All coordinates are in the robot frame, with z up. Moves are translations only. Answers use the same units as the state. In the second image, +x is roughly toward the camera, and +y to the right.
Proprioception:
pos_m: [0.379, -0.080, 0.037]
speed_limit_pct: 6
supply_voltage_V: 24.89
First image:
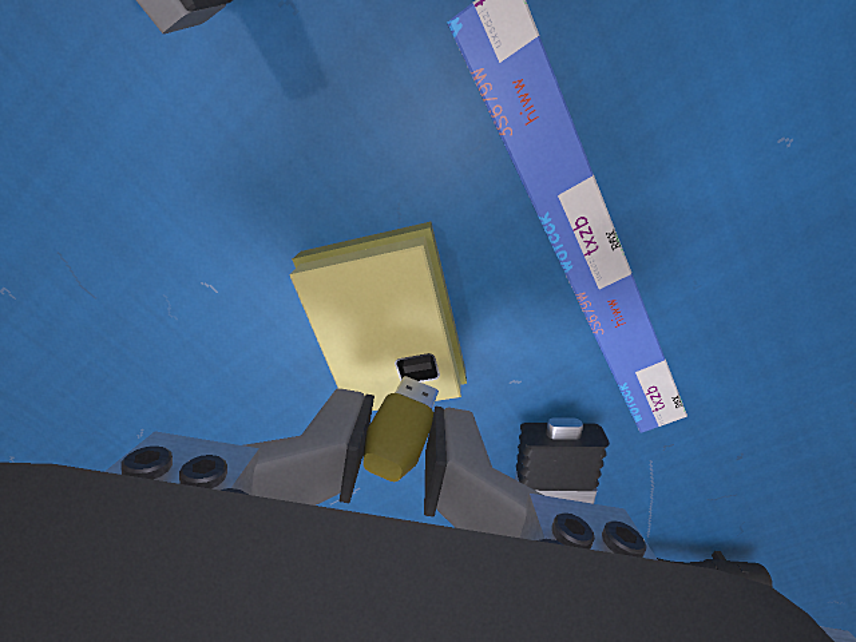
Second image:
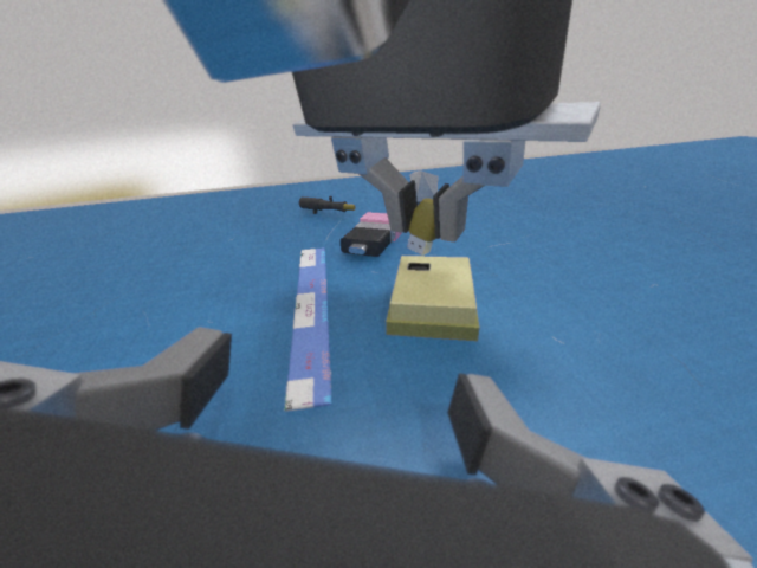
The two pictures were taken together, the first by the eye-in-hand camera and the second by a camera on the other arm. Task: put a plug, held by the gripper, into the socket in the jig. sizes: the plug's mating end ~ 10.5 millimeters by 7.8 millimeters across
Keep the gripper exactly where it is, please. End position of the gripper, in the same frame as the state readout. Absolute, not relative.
[0.379, -0.080, 0.037]
